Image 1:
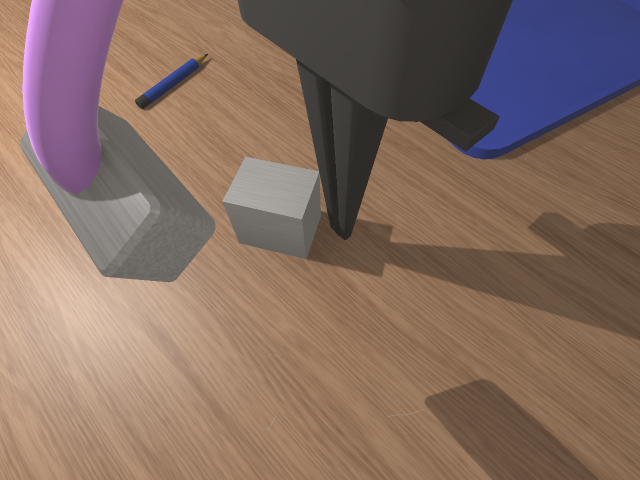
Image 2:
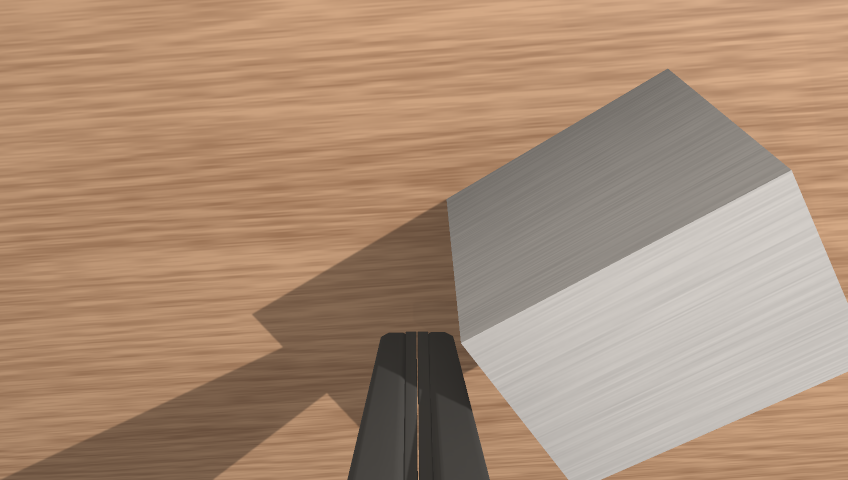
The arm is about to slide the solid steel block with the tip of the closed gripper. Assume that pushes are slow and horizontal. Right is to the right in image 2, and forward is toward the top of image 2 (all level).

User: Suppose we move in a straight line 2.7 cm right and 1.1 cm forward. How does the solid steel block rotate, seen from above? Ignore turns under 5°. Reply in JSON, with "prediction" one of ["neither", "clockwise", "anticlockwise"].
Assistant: {"prediction": "anticlockwise"}

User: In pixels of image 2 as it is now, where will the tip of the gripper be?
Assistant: (556, 293)

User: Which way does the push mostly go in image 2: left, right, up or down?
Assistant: right

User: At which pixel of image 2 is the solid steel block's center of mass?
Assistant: (624, 266)

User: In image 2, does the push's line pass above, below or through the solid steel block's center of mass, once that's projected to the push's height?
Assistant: Below it
